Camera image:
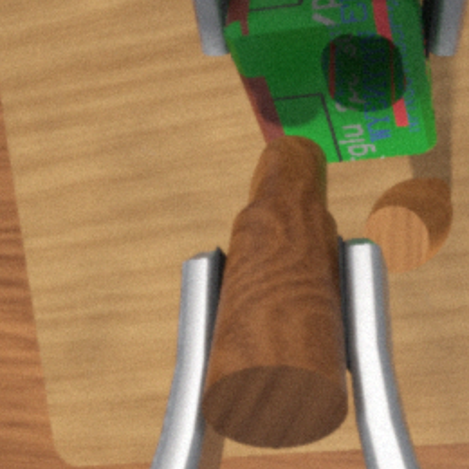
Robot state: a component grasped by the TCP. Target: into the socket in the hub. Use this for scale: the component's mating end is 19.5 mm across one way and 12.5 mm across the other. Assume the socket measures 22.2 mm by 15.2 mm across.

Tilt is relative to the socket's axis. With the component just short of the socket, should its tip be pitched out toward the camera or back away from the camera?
Out toward the camera
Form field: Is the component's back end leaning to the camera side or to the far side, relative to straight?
The back end leans 9° to the camera side.
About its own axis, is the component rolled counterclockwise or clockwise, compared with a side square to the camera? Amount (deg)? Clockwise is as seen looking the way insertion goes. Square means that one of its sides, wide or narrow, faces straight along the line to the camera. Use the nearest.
Clockwise, 15°
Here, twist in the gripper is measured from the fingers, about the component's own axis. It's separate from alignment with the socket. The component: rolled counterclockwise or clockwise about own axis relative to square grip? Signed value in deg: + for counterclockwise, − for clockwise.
-28
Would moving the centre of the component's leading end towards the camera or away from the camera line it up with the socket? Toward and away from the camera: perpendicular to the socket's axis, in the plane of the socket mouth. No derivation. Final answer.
Towards
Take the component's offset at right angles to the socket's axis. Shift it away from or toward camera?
Toward
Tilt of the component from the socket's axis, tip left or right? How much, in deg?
Left, 1°
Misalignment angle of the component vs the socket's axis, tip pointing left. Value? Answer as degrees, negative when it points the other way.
1
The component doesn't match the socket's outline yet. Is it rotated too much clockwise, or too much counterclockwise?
It's rotated too much clockwise.
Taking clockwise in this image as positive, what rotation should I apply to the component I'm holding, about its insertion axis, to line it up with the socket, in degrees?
-29°
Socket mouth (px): (363, 73)
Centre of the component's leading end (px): (288, 171)
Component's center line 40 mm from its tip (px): (277, 359)
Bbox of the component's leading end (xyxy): [252, 135, 325, 204]
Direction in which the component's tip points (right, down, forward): [0.00, -0.60, 0.80]
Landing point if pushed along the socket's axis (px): (291, 116)
